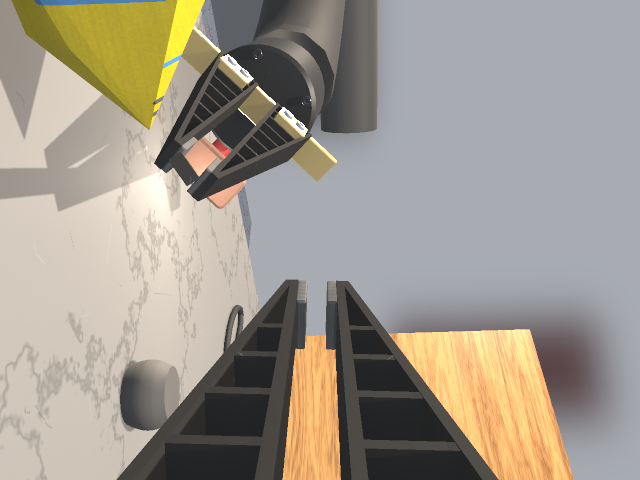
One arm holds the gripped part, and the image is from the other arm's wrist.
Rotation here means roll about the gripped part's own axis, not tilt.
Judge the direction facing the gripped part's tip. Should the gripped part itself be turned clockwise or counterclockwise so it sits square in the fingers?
counterclockwise
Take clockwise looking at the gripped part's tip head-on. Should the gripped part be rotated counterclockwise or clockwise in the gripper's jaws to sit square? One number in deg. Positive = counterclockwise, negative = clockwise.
14
